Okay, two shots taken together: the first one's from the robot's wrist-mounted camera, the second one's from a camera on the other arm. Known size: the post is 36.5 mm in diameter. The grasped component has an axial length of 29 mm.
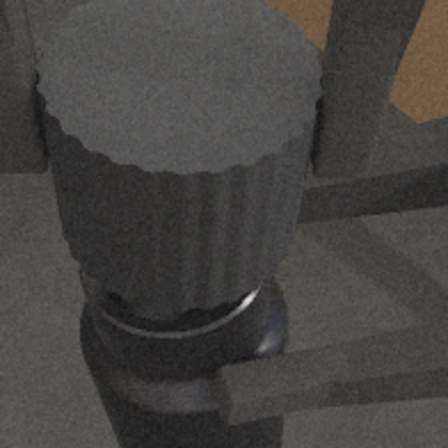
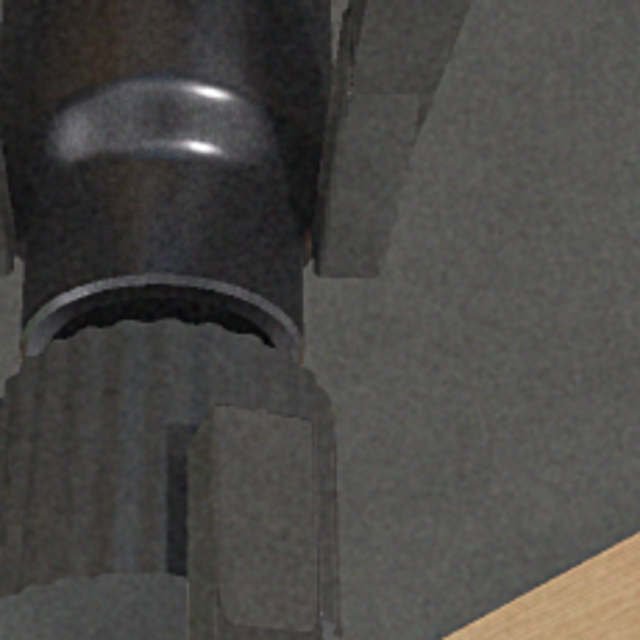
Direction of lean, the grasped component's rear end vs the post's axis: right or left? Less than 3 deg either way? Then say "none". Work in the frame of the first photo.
right
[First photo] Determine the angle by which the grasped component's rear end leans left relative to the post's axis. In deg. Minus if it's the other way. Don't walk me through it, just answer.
-7
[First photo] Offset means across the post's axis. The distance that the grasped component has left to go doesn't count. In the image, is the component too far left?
No
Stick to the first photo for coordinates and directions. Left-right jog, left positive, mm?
2.2 mm
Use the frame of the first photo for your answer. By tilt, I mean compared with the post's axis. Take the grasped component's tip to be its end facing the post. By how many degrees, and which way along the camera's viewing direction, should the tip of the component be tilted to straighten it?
2° away from the camera
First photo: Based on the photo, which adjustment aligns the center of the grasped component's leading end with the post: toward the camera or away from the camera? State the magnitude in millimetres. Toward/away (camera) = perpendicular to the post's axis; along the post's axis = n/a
away, 0.4 mm
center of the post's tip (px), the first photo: (172, 254)
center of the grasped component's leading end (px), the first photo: (179, 217)
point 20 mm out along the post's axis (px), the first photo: (159, 176)
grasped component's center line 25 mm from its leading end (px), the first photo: (180, 93)
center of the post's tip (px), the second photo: (162, 366)
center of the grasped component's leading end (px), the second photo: (166, 430)
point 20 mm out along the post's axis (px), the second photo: (160, 511)
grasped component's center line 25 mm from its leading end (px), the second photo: (159, 616)
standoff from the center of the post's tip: 10.1 mm
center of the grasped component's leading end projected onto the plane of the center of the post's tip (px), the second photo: (167, 357)
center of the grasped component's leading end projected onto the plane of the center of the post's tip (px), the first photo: (184, 254)
